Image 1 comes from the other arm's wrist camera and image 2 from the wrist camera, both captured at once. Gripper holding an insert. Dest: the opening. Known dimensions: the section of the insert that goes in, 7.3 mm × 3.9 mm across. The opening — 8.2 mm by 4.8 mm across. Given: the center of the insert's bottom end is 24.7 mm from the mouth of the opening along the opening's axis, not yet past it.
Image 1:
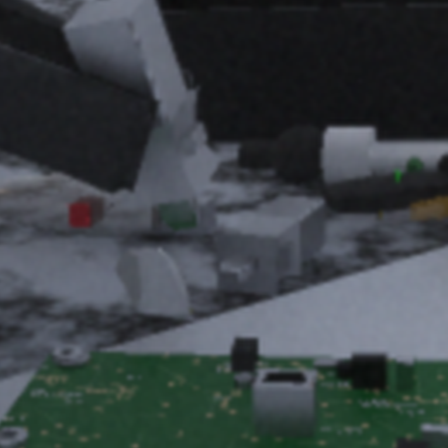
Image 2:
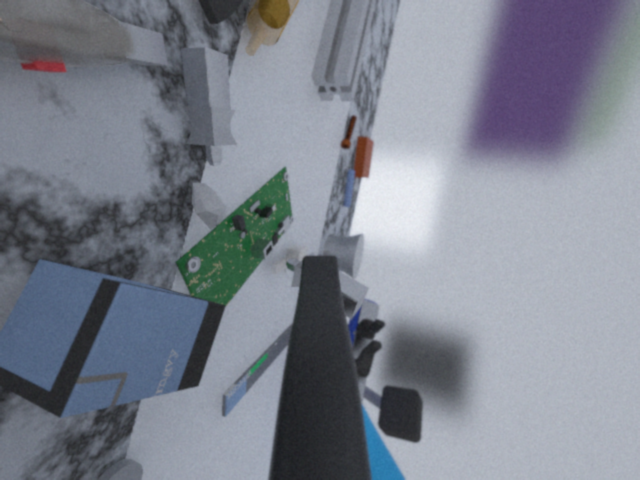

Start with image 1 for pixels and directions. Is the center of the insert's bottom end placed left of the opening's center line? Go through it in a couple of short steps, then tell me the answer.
Leading end at (186, 225), opening at (285, 377)
Gap along the axis ≈ 24.7 mm
Pushed straight in, it lands at (193, 347)
Its miss has a component of 89.6 px left
Scale that way ≈ 5.32 px/mm
Offset = 89.6 / 5.32 = 16.8 mm
=> yes

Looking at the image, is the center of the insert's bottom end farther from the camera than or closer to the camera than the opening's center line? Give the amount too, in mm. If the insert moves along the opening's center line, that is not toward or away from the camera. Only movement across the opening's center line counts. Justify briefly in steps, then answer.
Image 1: leading end at (186, 225), opening at (285, 377)
Image 2: leading end at (288, 261), opening at (269, 250)
Let g be the gap along the axis, d the offset away from image 1's camera, and s the offset to the right in image 1
s ≈ -16.9 mm
In image 1 it looks 28.9 mm out along the axis: 0.91 g + 0.42 d + 0.02 s = 28.9
In image 2 it looks 11.4 mm out along the axis: 0.89 g - 0.37 d + 0.28 s = 11.4
Solving: g = 24.8 mm, d = 16.0 mm
=> farther, 16.0 mm

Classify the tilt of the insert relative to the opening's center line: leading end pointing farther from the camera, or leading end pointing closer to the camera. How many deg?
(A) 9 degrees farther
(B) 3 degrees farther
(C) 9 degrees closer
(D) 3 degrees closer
A
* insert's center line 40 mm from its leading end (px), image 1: (115, 31)
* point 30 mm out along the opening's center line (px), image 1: (279, 221)
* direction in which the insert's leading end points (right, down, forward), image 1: [0.29, 0.85, 0.44]
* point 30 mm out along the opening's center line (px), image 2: (312, 258)
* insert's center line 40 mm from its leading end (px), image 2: (352, 298)
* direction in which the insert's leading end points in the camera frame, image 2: [-0.83, -0.44, 0.34]
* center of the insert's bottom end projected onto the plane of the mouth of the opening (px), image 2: (249, 252)

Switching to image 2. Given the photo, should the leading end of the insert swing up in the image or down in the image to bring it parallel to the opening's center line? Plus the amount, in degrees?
down, 17 degrees

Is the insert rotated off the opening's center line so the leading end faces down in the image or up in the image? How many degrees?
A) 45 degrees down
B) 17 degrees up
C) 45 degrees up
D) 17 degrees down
B

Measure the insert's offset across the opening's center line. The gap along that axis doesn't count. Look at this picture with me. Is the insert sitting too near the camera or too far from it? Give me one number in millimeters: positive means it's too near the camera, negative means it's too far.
+22.9 mm

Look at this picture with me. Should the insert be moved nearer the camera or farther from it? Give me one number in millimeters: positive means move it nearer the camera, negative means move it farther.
-22.9 mm

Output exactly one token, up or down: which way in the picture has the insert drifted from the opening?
down
